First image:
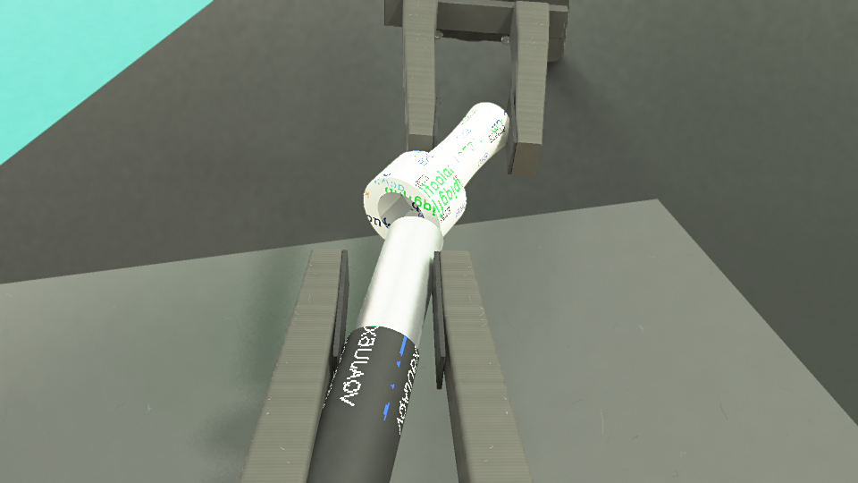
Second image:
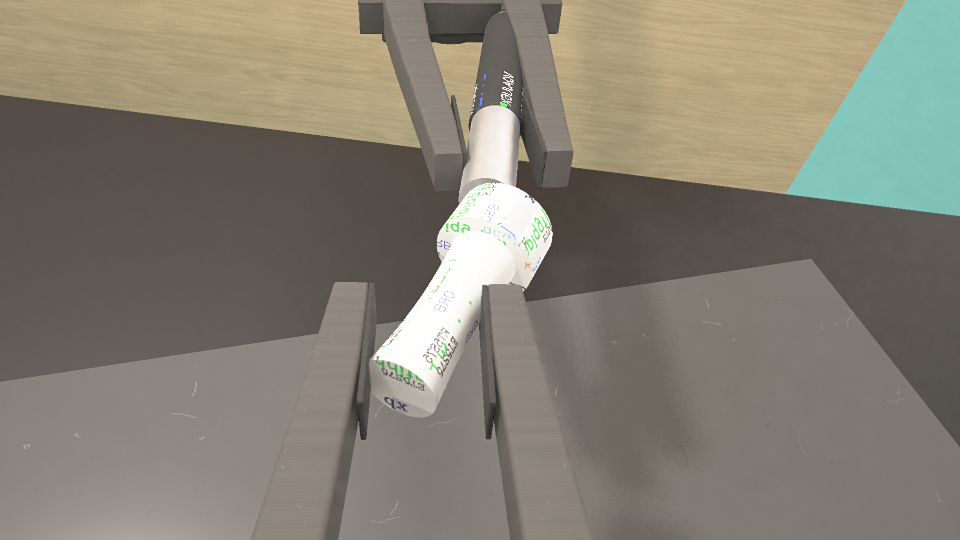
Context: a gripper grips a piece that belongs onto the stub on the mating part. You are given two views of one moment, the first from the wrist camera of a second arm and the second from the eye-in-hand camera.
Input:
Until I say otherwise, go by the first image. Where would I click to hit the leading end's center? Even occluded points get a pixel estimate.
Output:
(401, 216)

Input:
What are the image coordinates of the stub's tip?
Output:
(415, 238)

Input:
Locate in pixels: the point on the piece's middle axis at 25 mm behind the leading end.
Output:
(440, 176)

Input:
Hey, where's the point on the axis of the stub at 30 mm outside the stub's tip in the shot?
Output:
(433, 177)

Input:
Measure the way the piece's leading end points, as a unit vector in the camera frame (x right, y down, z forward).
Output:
[-0.49, 0.56, -0.67]

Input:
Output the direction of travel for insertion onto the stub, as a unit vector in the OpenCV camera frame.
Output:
[-0.18, 0.67, -0.72]

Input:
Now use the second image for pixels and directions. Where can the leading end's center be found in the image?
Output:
(506, 223)

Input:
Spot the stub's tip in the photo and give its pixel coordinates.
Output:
(486, 201)

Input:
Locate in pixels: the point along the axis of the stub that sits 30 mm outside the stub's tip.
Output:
(478, 270)

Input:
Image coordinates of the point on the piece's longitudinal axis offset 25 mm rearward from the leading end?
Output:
(470, 279)

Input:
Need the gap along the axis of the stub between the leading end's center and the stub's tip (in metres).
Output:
0.0090 m

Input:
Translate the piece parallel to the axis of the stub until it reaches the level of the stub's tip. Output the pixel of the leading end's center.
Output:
(507, 204)

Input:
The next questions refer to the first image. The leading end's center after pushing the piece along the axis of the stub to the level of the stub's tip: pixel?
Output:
(394, 235)

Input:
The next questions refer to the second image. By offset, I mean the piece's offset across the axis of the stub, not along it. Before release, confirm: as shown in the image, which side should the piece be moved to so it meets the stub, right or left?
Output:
Left

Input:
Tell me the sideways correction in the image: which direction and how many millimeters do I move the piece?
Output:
Left, 6.3 mm

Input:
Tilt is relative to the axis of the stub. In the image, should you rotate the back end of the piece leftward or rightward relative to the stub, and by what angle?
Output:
Rightward, 19.2°

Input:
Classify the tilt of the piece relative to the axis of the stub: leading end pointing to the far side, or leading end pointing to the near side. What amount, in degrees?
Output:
Near side, 1.4°

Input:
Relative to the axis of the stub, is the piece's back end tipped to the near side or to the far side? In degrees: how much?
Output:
Far side, 1.4°

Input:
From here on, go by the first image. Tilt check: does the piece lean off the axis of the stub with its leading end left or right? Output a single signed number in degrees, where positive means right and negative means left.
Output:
-19.1

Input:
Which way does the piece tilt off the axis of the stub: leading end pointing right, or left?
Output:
Left
